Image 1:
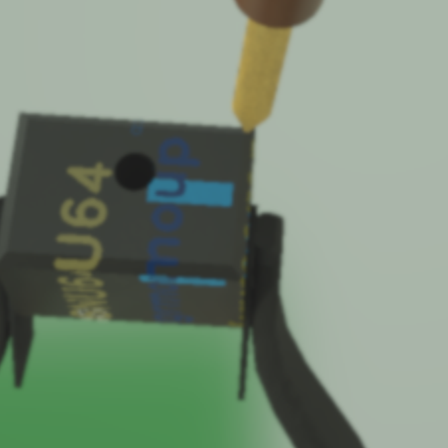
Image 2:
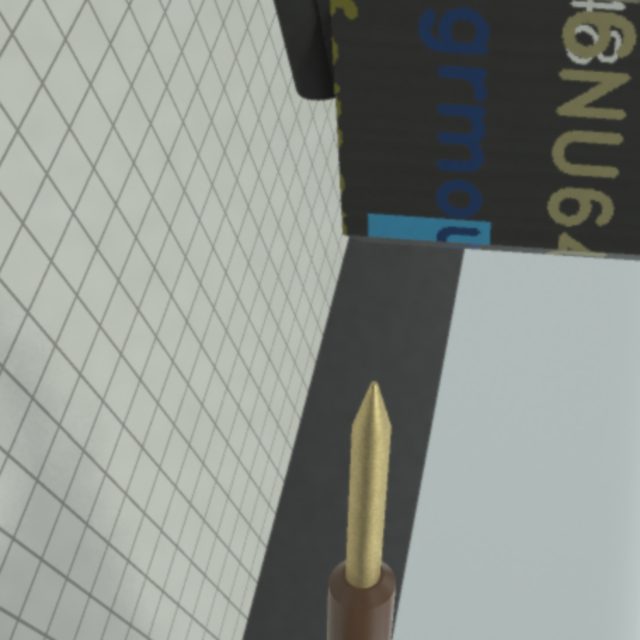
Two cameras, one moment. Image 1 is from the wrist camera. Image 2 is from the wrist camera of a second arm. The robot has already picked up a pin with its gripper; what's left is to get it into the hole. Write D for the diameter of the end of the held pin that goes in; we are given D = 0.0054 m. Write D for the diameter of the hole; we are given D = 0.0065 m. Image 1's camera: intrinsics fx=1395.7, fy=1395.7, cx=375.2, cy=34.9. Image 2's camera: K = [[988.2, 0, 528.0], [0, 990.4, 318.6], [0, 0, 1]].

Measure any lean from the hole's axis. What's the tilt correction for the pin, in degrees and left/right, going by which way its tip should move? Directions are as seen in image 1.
4° right
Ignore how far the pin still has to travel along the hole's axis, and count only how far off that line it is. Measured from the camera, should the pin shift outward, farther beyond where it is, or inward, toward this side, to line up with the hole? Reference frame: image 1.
Outward
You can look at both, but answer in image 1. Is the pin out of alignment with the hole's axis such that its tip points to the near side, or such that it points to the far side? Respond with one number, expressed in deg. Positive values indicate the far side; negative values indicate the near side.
+1
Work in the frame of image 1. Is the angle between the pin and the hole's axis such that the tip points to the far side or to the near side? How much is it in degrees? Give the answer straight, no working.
1 deg to the far side
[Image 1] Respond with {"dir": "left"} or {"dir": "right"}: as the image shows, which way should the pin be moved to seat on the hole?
{"dir": "left"}
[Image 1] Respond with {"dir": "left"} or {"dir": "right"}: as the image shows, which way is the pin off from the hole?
{"dir": "right"}
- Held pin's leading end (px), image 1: (247, 129)
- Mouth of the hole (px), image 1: (135, 171)
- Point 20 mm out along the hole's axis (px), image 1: (126, 121)
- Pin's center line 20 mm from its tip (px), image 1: (260, 68)
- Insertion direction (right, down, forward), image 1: [-0.09, 0.45, 0.89]
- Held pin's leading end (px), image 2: (374, 383)
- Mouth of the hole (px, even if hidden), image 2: (515, 191)
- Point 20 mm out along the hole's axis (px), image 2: (507, 322)
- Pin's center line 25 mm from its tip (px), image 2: (366, 510)
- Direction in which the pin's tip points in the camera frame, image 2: [0.14, -0.80, -0.58]
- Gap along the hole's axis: 28.9 mm
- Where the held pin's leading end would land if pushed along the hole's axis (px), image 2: (367, 195)
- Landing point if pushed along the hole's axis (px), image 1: (245, 201)
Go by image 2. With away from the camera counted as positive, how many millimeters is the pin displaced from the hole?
-2.2 mm
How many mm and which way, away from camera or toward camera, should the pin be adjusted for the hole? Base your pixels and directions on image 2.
2.2 mm away from the camera.
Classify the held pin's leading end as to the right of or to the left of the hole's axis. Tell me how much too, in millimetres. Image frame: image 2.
17.8 mm left
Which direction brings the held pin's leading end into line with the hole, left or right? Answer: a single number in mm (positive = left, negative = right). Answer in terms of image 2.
-17.8
